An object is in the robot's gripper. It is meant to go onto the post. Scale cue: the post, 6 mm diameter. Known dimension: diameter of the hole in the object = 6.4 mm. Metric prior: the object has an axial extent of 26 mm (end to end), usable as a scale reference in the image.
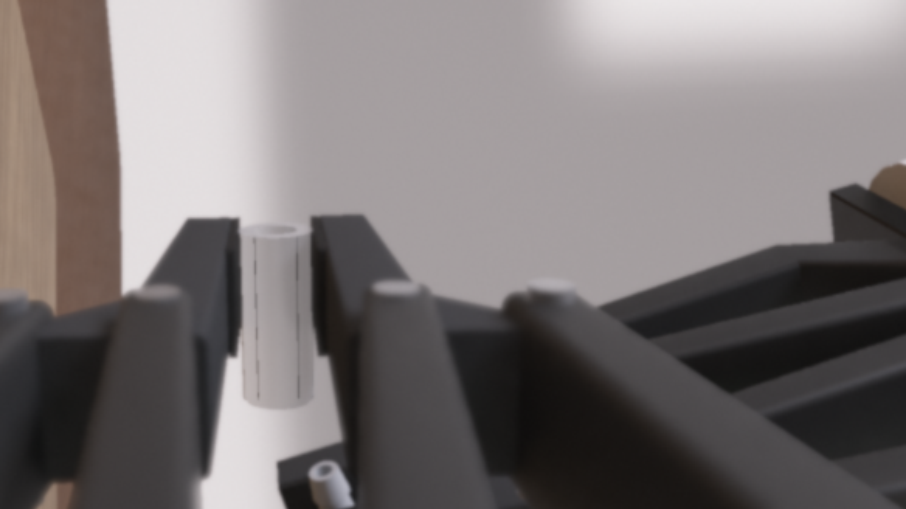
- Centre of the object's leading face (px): [278, 396]
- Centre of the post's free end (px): [323, 470]
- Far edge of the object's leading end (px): [273, 384]
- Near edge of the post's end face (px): [326, 478]
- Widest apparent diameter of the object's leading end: 70 px
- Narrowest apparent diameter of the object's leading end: 26 px
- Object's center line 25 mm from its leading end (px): [275, 238]
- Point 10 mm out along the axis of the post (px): [305, 419]
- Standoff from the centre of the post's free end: 14.8 mm
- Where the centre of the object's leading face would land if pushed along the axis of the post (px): [305, 472]
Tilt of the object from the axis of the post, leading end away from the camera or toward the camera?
Toward
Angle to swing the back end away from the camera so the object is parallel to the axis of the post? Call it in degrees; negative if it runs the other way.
-7
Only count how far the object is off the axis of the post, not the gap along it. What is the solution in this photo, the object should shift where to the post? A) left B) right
B
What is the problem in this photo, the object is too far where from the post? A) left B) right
A
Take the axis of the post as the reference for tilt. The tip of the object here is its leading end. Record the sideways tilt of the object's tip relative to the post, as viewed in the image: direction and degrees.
Left, 17°
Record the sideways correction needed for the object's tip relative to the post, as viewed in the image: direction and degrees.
Right, 17°
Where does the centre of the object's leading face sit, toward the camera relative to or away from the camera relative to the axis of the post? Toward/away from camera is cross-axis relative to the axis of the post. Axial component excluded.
Away
